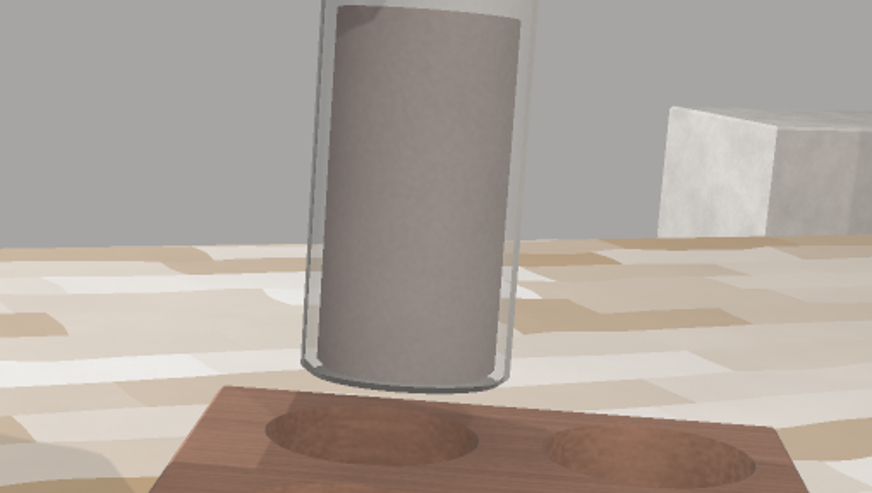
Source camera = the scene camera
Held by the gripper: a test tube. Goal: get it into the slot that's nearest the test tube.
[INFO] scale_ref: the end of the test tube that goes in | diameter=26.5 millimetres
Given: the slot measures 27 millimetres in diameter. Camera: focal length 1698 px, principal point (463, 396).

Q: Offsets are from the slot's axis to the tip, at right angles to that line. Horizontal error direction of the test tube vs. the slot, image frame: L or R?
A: R
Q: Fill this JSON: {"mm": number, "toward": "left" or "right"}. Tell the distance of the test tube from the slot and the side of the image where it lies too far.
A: {"mm": 4, "toward": "right"}
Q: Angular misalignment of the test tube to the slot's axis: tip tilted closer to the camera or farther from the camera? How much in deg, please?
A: 5° closer
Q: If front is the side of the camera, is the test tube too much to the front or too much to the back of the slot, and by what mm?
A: Too much to the back, 2 mm.
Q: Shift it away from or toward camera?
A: Toward
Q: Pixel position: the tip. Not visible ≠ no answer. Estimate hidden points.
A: (404, 376)
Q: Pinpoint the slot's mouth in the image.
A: (372, 433)
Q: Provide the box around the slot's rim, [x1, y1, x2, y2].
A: [265, 405, 478, 465]
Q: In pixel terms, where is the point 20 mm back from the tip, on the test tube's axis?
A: (415, 218)
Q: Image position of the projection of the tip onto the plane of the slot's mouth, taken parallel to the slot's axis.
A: (401, 431)
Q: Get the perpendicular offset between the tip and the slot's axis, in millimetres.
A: 4
